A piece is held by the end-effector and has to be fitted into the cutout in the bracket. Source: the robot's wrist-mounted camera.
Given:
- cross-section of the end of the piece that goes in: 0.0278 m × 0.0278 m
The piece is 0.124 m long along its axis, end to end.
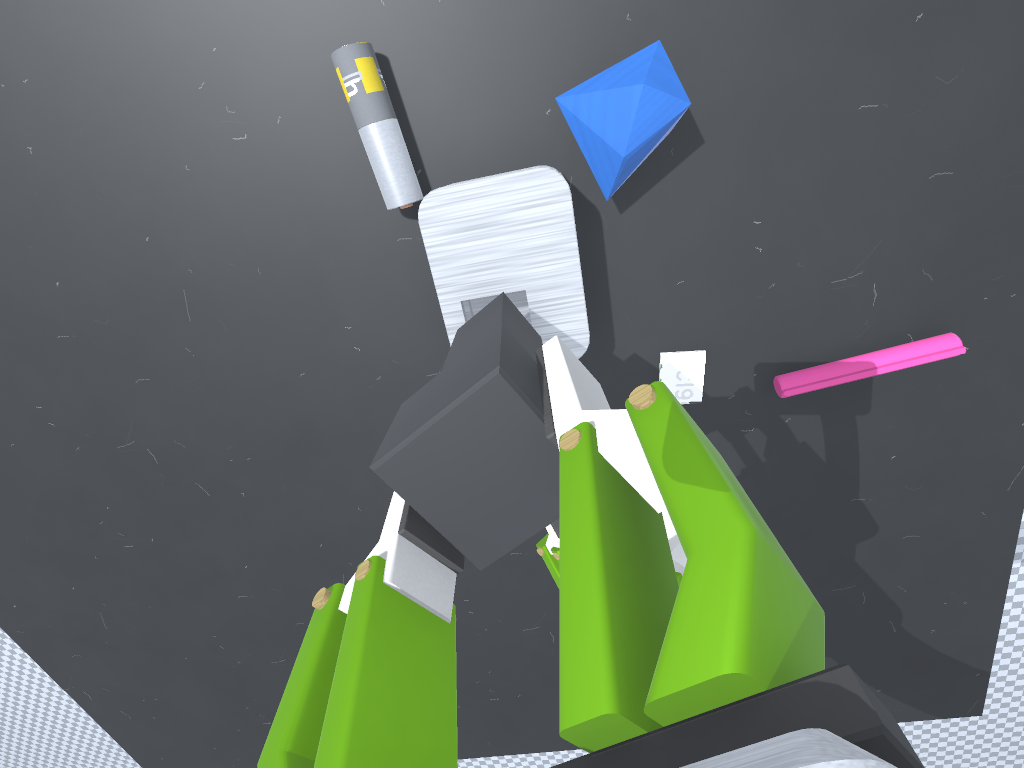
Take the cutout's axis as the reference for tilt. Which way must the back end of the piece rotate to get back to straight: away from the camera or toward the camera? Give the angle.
Away from the camera, 5°
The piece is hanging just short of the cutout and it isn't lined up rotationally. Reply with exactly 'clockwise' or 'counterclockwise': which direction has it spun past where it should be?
counterclockwise
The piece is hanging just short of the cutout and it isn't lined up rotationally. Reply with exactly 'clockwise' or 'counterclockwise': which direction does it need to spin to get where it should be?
clockwise
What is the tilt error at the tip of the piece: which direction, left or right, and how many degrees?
Left, 3°
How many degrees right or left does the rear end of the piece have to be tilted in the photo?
3° left.
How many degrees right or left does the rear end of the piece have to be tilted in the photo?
3° left.
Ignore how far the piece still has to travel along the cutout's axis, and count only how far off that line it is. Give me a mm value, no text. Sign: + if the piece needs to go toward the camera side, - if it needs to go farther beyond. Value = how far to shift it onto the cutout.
1.7
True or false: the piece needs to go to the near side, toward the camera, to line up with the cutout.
True
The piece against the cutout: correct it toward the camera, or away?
toward the camera
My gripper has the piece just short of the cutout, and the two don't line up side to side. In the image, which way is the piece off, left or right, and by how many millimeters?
Right, 0.9 mm
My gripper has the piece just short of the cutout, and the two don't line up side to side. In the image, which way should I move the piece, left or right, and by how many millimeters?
Left, 0.9 mm
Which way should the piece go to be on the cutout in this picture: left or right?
left
